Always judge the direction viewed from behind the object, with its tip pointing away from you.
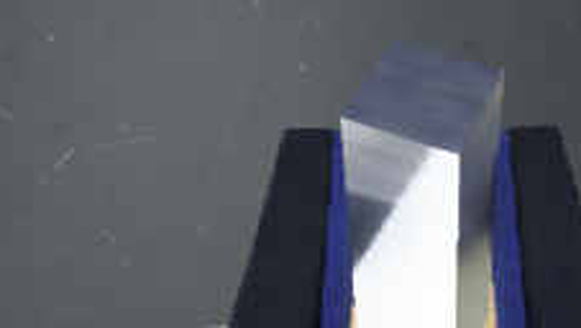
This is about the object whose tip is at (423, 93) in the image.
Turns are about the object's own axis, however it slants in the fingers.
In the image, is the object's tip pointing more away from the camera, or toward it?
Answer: Toward
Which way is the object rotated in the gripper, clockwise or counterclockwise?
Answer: Counterclockwise
